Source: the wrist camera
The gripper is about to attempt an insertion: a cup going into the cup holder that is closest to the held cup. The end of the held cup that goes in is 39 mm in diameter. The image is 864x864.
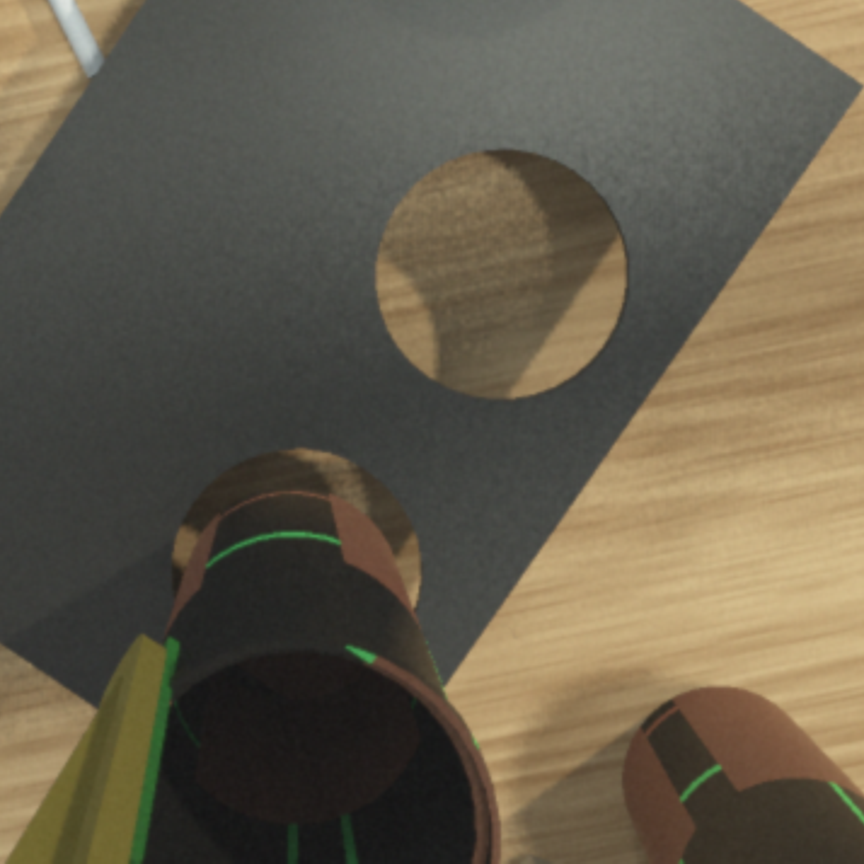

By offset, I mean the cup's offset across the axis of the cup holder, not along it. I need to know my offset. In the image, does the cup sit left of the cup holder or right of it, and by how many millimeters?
Left of it, 1 mm
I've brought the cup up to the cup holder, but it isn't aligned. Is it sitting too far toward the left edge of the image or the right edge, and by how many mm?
The left edge, 1 mm
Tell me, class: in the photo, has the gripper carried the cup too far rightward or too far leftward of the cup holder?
It has carried it too far leftward.
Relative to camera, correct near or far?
Near
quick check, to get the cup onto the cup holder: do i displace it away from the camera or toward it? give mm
toward the camera, 4 mm
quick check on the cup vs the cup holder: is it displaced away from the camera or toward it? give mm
away from the camera, 4 mm
